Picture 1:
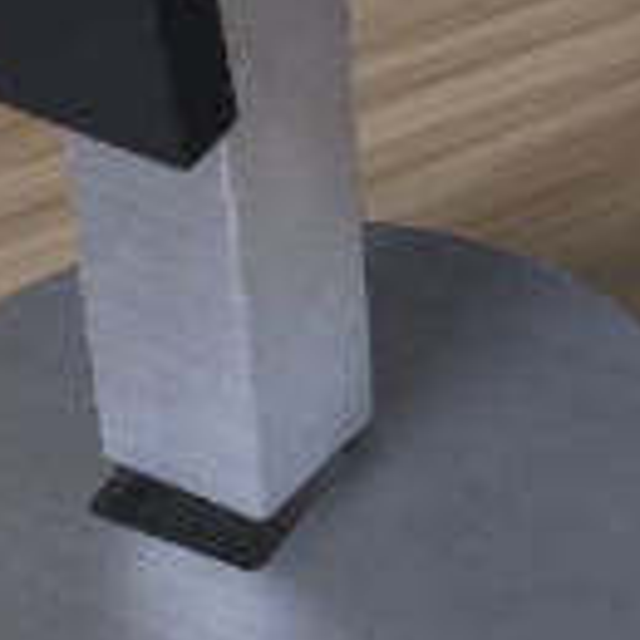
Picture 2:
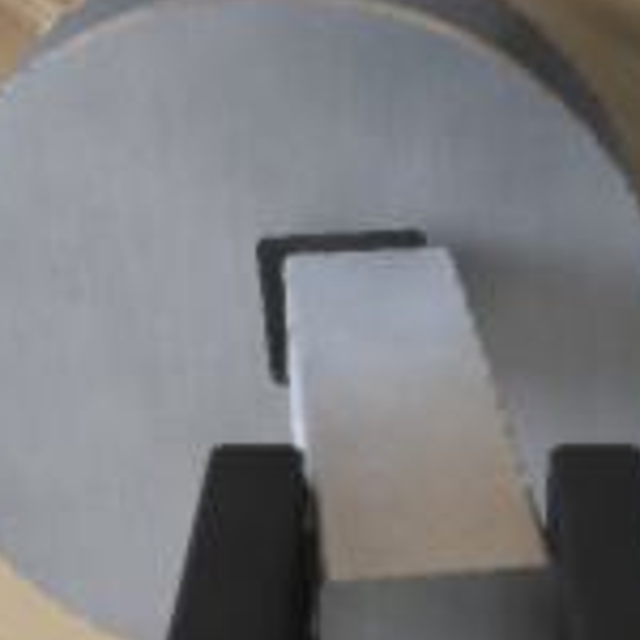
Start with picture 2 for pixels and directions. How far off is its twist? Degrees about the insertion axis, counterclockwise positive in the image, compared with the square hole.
-3
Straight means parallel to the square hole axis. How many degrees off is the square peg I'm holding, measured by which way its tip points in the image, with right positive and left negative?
-7°
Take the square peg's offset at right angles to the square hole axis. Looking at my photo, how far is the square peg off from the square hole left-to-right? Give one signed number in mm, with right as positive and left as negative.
+2.8 mm
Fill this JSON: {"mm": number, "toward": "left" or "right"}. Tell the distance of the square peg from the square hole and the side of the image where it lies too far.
{"mm": 2.8, "toward": "right"}
